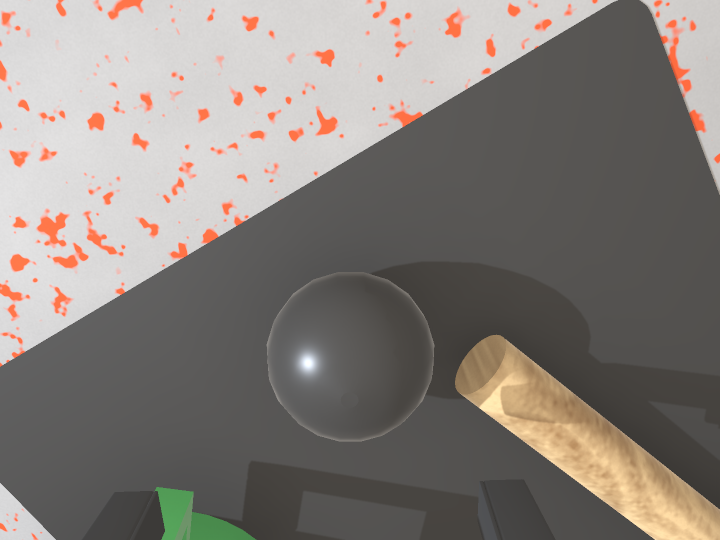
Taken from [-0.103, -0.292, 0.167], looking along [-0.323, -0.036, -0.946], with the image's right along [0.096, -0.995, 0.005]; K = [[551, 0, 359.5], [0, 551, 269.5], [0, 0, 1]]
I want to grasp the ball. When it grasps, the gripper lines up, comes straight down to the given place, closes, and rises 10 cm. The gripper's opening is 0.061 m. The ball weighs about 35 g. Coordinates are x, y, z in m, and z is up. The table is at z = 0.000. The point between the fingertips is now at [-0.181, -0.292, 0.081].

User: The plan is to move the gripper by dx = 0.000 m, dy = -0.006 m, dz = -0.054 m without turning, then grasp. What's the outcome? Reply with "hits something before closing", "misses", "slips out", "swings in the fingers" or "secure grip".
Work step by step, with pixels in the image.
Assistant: Open fingertips: [246, 371] and [459, 364]
Their height above the table: 0.027 m
Way in: clear.
The fingers overlap it by 0.021 m from their tips.
Width at the pads: 0.046 m
Once gripped, the pads press on it about 10° from head-on.
Weight: about 35 g
Center of mass: [350, 354], 0.003 m horizontally from the middle of where it's gripped
The pads can hold that.
Answer: secure grip

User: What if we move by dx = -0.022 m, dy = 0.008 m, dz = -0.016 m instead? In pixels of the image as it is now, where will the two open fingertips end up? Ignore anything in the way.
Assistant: [152, 531] and [414, 522]

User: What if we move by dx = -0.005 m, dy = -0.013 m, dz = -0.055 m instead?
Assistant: [269, 388] and [479, 382]
